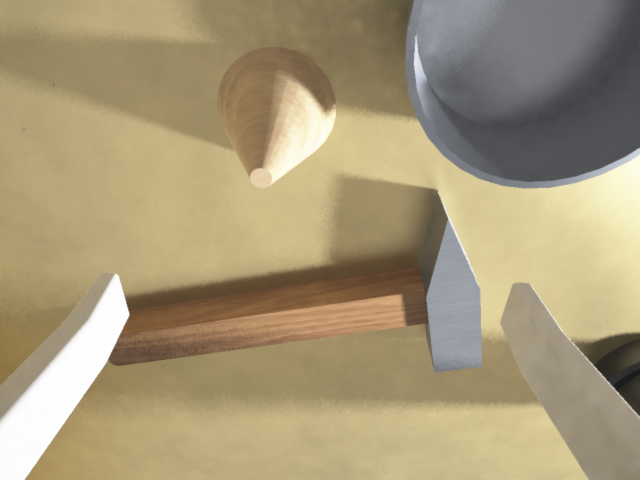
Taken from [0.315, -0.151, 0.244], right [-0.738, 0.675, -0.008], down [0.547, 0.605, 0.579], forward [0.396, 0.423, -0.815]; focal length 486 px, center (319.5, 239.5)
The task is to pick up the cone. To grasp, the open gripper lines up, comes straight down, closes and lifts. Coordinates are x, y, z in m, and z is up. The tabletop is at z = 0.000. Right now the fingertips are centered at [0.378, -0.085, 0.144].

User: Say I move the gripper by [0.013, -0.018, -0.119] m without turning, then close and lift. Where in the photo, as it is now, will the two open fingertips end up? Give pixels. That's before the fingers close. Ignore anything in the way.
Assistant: [160, 118] and [385, 123]

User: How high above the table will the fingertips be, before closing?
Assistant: 0.025 m

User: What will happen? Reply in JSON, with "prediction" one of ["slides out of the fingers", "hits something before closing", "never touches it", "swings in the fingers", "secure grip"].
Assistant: {"prediction": "secure grip"}
